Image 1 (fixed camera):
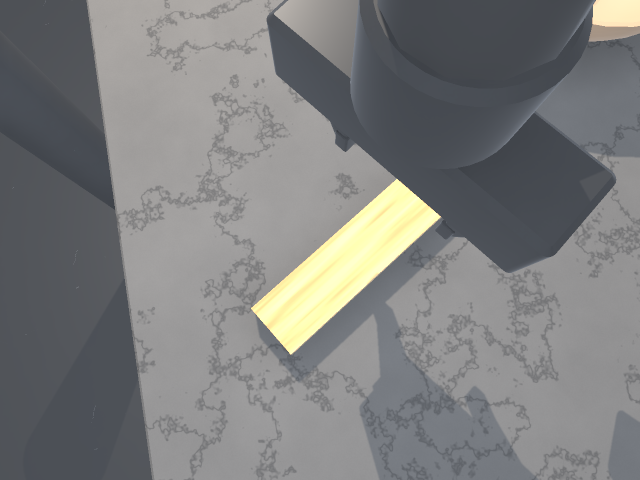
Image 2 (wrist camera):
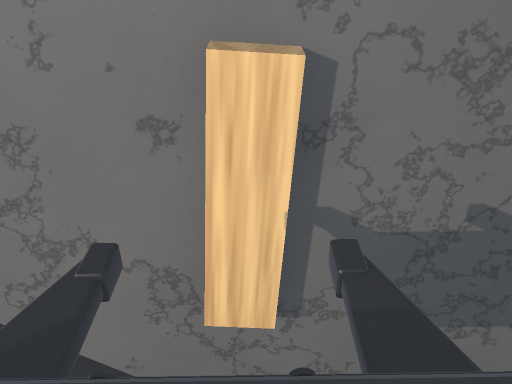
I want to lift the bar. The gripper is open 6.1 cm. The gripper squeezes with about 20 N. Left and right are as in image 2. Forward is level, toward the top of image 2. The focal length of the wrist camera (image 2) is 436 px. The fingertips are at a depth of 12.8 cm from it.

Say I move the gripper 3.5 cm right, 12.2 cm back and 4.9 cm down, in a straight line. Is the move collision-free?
Yes
